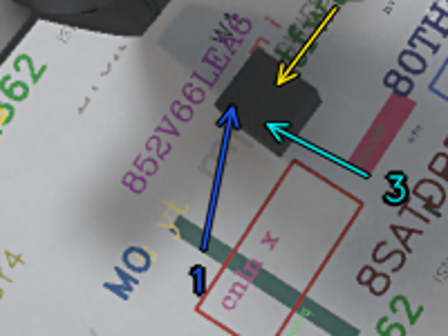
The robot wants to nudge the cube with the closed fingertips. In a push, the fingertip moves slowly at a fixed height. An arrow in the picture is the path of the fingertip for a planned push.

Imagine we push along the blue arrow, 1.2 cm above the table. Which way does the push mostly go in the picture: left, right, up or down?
up

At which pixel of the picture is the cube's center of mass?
(269, 103)

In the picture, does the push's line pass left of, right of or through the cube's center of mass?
Left of it

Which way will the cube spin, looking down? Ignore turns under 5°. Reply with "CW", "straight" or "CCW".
CW
